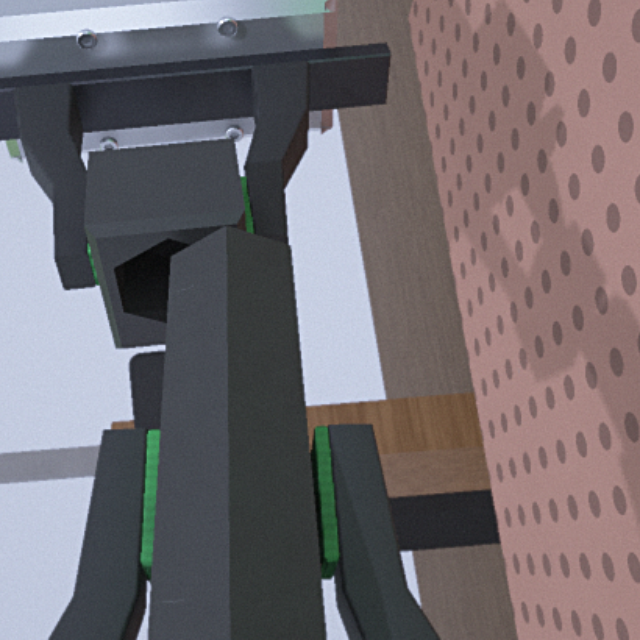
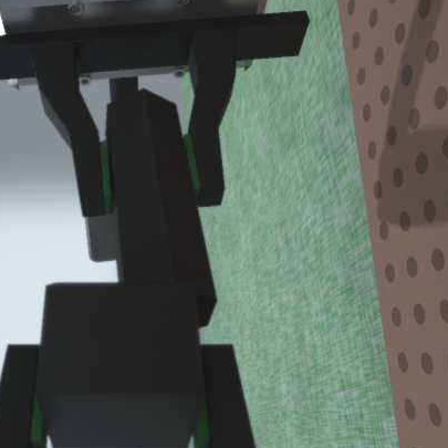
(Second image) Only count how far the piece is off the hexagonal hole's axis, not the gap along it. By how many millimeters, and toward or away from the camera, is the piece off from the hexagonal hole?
7.3 mm away from the camera.
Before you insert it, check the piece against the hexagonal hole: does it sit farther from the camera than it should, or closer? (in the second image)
Farther
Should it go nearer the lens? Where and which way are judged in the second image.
Yes
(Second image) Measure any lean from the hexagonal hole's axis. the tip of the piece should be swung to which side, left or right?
left
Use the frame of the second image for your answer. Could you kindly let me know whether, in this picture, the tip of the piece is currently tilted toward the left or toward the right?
The tip is tilted toward the right.
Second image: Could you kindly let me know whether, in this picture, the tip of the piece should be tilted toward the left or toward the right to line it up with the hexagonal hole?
The tip should be tilted toward the left.
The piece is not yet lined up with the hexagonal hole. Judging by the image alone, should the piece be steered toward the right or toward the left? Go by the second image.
Toward the left
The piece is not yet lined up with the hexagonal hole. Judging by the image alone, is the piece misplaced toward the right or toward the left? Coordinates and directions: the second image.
Toward the right
